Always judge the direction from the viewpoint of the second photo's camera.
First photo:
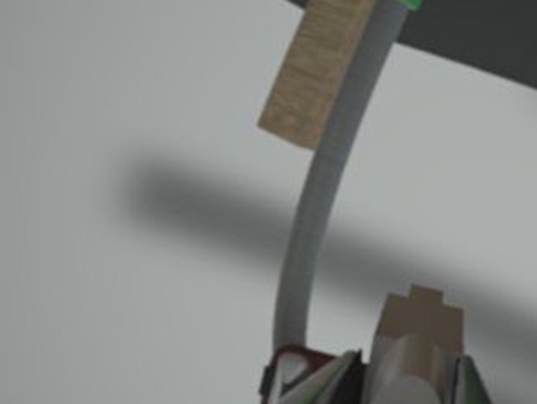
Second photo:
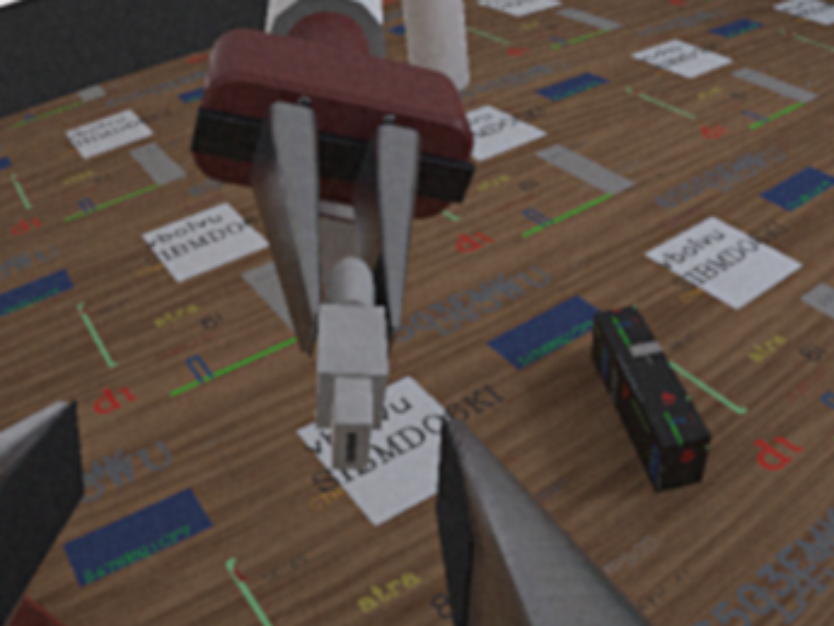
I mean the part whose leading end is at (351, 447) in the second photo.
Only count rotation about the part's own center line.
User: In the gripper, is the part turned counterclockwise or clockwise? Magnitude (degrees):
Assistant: 12° counterclockwise
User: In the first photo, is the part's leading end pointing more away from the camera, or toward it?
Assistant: away
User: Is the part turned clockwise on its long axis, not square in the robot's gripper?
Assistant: no
